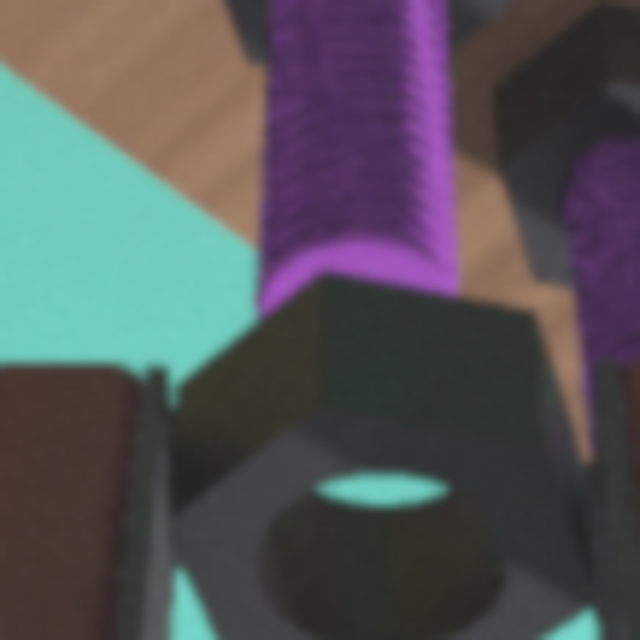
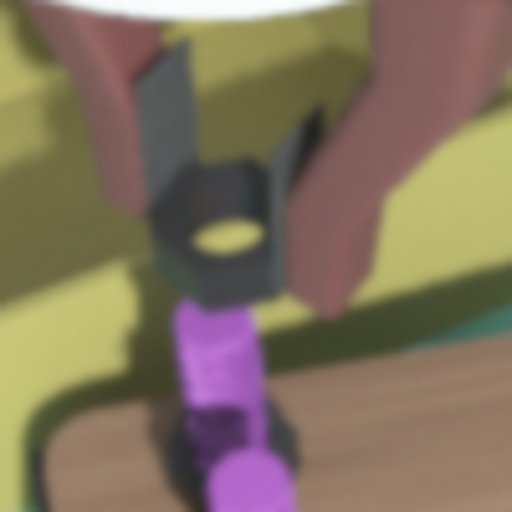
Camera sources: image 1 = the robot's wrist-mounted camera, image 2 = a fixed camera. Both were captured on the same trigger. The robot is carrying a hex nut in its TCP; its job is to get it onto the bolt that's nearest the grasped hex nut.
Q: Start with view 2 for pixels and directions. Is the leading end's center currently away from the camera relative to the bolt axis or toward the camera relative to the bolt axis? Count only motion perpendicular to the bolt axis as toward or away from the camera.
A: away
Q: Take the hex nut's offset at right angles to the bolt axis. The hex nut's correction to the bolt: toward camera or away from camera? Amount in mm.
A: Toward camera, 1.5 mm.
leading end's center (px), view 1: [382, 418]
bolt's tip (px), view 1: [356, 316]
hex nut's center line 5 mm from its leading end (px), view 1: [382, 503]
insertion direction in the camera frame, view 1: [0.00, -0.60, 0.80]
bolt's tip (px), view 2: [214, 317]
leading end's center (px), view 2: [231, 257]
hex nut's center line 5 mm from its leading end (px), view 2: [227, 232]
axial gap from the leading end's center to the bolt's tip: 10.0 mm
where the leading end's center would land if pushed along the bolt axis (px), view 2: [236, 305]
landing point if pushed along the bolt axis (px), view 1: [381, 267]
